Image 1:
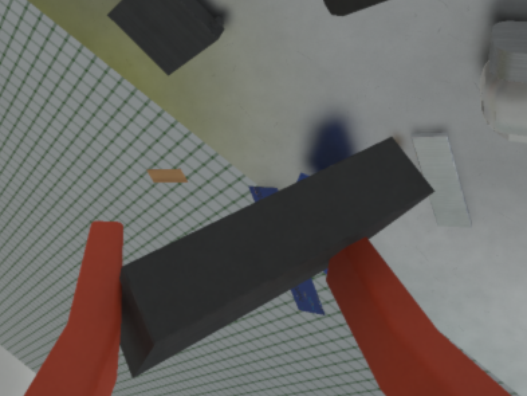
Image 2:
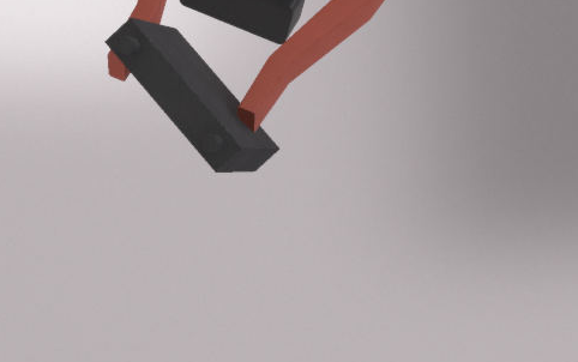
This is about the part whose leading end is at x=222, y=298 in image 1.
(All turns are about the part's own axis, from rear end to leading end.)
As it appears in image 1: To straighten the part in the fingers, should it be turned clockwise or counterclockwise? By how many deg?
Clockwise, 27 deg

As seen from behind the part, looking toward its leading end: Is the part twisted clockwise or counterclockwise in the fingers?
Counterclockwise

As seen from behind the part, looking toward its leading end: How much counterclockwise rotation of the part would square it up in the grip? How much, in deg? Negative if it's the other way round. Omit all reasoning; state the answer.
-27

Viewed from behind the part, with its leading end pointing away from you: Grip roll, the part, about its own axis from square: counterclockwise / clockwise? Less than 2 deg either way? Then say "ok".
Counterclockwise

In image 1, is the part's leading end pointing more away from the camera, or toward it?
Away
